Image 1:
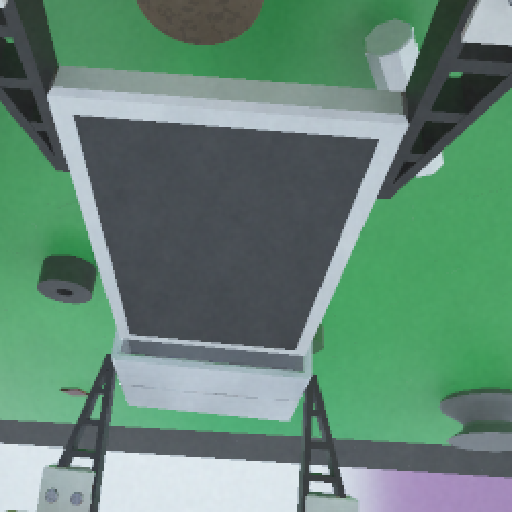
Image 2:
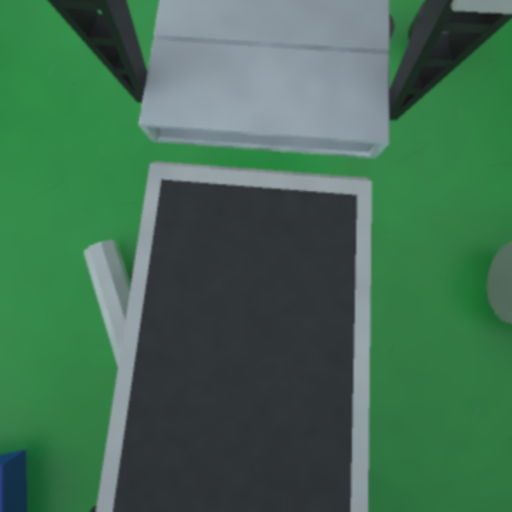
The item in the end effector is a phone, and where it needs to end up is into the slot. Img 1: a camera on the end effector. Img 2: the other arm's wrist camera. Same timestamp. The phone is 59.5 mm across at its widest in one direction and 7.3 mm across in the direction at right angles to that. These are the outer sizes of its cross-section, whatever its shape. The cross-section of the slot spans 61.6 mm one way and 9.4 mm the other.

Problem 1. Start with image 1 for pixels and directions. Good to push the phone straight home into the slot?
Yes. It's lined up and straight, so push it straight in.

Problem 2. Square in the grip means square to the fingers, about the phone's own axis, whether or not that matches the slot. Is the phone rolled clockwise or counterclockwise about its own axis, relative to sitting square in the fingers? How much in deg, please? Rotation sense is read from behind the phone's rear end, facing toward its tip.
0.0°
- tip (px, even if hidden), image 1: (212, 338)
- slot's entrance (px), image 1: (212, 348)
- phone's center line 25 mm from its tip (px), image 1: (214, 304)
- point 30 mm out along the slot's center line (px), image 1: (214, 309)
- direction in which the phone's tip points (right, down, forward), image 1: [-0.01, 0.50, 0.87]
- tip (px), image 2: (259, 172)
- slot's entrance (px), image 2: (262, 142)
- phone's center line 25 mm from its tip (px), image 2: (252, 264)
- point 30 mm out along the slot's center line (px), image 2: (253, 249)
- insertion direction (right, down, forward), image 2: [0.09, -0.96, 0.25]
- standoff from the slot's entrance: 0.0088 m
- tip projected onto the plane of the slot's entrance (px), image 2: (262, 142)
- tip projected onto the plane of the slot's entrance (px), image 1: (212, 348)
